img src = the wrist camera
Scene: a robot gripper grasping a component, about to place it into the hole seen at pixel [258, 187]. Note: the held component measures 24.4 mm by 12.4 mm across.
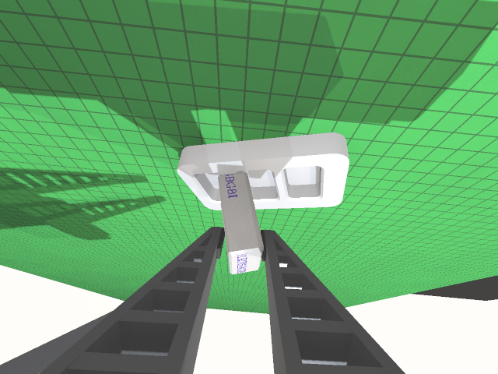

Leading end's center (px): (232, 189)
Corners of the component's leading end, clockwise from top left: (219, 175), (244, 172), (243, 200), (222, 203)
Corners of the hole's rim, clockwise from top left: (235, 172), (270, 170), (278, 200), (249, 201)
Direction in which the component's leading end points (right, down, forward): [-0.18, -0.81, 0.56]
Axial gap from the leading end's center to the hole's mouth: 5 mm
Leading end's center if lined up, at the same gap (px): (258, 197)
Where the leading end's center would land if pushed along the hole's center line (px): (234, 178)
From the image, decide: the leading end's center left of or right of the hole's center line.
Left
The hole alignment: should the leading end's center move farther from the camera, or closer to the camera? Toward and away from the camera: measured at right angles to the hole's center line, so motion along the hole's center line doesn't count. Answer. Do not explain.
Farther
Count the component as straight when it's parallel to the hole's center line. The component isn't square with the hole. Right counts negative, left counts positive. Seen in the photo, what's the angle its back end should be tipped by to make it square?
14°
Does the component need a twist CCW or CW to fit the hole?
It needs a 15° twist CCW.
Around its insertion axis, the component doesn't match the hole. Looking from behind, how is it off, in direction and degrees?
Clockwise by 15°
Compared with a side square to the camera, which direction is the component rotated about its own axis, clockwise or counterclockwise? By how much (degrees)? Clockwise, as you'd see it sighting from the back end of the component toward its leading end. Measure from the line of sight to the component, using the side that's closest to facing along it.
5 deg clockwise
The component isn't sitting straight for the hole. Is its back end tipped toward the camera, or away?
Toward
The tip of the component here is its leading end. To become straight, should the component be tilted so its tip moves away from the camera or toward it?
It should be tilted so its tip moves toward the camera.
